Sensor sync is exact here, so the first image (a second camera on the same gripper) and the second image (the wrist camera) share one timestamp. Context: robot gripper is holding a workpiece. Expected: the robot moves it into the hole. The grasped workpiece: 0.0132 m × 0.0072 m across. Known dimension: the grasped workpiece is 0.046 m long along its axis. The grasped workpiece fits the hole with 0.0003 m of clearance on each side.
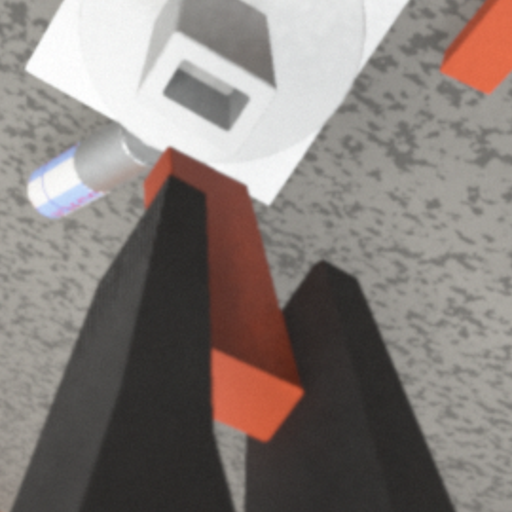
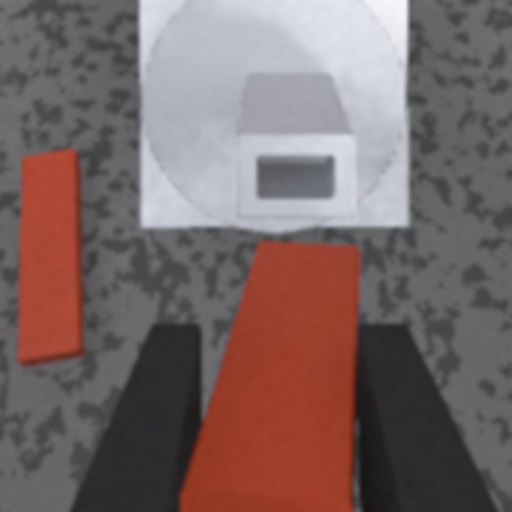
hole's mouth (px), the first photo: [206, 95]
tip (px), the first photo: [196, 185]
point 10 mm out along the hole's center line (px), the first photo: [205, 115]
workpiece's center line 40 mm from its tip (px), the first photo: [224, 357]
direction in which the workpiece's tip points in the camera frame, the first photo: [-0.10, -0.39, 0.92]
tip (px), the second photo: [308, 270]
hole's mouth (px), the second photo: [295, 177]
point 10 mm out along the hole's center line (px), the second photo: [297, 197]
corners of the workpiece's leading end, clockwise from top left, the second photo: [257, 241], [359, 246], [359, 301], [257, 295]
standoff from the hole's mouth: 38 mm
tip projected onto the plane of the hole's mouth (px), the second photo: [298, 173]
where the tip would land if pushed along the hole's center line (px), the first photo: [202, 97]
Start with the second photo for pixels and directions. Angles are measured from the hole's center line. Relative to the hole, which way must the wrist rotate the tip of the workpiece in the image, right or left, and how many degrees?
Left, 7 degrees
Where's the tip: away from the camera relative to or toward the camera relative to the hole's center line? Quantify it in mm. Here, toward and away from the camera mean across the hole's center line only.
toward, 1 mm
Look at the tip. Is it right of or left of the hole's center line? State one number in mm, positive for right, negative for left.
1
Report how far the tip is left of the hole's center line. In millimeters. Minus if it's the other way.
-1
